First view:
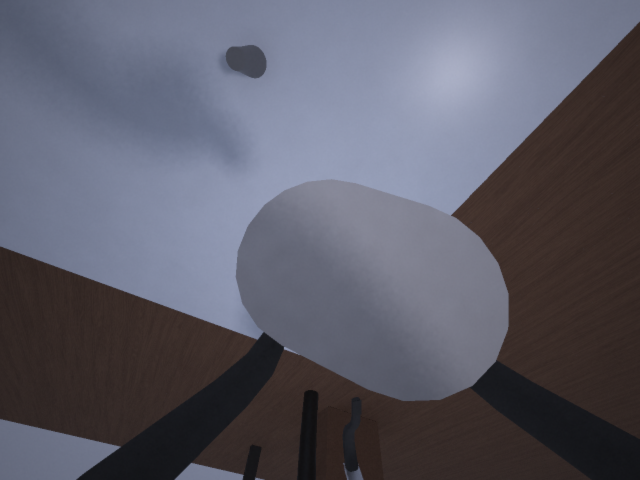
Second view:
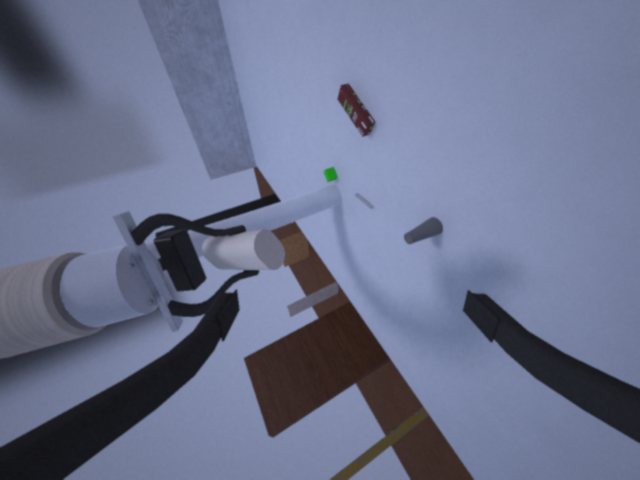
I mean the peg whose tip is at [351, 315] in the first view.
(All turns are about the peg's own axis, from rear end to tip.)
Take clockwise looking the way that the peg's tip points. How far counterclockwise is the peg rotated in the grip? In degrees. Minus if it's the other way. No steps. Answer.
-24
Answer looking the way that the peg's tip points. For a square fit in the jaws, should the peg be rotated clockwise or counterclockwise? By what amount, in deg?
counterclockwise, 24°
